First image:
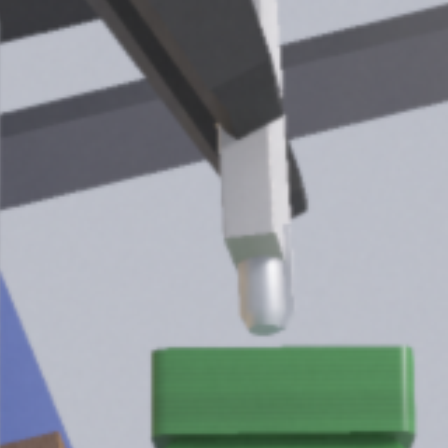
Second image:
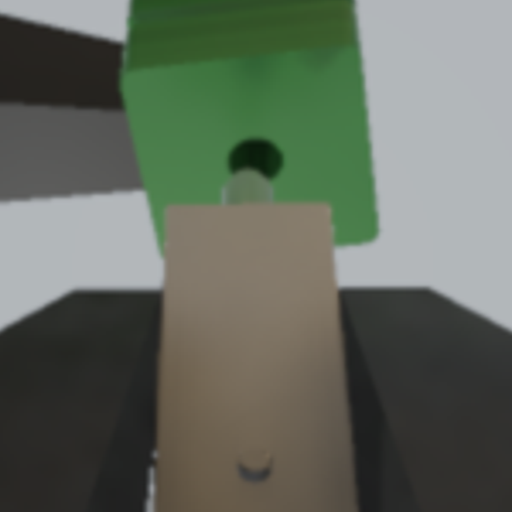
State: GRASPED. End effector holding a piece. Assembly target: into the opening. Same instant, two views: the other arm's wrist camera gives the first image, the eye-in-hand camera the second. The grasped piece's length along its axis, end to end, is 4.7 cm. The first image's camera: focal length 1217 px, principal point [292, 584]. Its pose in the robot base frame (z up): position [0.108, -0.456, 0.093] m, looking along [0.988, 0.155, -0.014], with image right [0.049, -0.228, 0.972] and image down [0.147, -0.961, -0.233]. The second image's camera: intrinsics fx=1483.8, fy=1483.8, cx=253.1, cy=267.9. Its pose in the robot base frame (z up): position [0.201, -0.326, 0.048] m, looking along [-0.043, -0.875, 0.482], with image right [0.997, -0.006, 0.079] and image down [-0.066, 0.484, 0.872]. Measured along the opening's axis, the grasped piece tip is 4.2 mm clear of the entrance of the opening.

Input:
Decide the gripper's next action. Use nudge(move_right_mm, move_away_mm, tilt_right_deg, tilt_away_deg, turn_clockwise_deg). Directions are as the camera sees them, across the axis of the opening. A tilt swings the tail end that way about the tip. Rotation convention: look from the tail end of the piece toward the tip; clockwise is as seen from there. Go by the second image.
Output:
nudge(0.6, 1.3, 0, 3, -7)
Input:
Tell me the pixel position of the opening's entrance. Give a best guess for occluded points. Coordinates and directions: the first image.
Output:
[282, 385]
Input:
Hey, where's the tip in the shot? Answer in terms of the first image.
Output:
[264, 330]
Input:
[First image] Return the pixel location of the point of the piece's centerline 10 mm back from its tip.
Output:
[257, 207]
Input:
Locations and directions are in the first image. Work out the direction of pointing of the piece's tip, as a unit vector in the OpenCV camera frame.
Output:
[0.06, 0.99, -0.16]
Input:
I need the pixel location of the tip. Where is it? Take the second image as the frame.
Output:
[247, 183]
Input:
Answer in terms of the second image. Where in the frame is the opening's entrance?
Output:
[255, 161]
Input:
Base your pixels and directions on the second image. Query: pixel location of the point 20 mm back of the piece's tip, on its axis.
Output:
[251, 373]
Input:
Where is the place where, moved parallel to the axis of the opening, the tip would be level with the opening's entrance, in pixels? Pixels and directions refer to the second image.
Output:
[246, 148]
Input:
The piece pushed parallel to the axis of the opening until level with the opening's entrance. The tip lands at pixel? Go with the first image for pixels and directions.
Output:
[265, 383]
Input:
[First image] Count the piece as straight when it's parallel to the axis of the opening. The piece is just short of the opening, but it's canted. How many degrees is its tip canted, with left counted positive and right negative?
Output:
-3°
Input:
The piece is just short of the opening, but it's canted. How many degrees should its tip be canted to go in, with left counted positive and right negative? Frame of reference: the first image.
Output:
+3°
